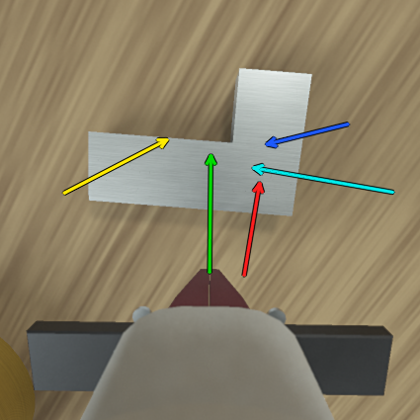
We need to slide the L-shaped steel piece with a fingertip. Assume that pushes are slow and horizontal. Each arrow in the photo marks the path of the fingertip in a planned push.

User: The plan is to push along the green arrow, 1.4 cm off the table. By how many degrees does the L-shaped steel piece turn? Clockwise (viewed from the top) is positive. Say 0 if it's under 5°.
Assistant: 0
